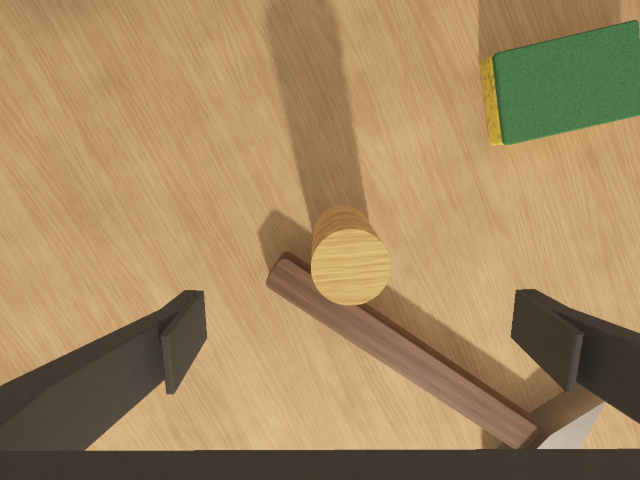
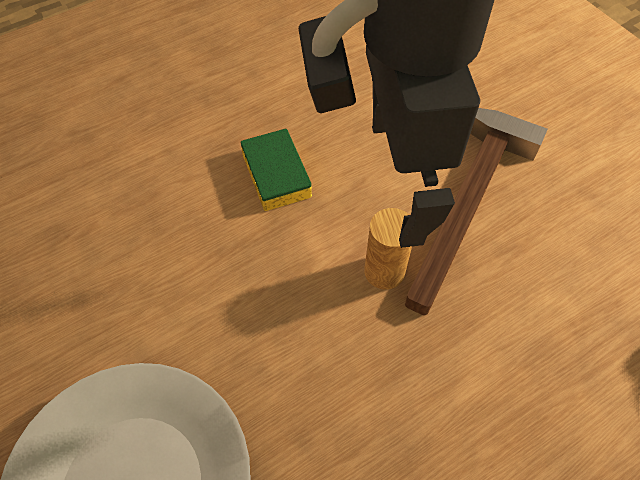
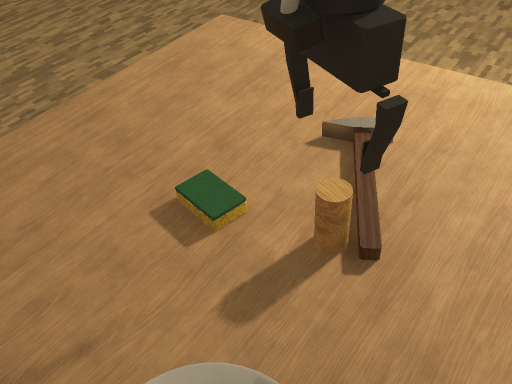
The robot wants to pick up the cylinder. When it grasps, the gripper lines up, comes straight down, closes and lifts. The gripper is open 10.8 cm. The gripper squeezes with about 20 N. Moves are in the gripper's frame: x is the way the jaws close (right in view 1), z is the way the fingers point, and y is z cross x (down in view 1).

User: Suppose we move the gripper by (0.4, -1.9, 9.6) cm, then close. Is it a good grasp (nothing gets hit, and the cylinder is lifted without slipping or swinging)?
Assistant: No.
